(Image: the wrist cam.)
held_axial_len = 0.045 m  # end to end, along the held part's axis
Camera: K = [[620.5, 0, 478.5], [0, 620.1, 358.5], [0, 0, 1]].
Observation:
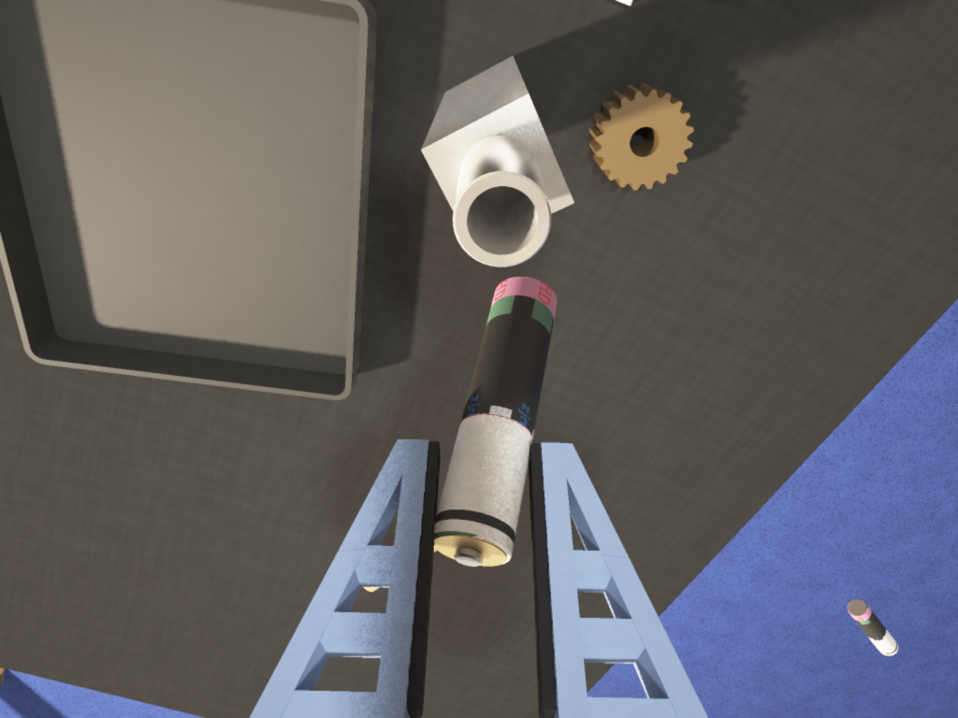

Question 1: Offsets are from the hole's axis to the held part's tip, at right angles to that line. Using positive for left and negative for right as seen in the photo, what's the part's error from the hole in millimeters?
-2.8 mm

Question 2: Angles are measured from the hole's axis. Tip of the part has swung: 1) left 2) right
2

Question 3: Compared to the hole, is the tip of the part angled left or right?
Right.

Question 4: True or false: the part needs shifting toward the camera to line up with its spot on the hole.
True

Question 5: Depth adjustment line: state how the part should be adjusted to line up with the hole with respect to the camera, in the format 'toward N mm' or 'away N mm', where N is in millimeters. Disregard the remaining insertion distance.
toward 9.0 mm

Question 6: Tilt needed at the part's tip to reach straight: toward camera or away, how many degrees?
Away, 21°

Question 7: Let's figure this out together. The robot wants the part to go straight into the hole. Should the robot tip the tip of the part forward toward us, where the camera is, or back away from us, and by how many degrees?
Back away from us, 21 degrees.

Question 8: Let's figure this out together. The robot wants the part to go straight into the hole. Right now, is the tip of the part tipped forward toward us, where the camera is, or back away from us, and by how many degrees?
Forward toward us, 21 degrees.
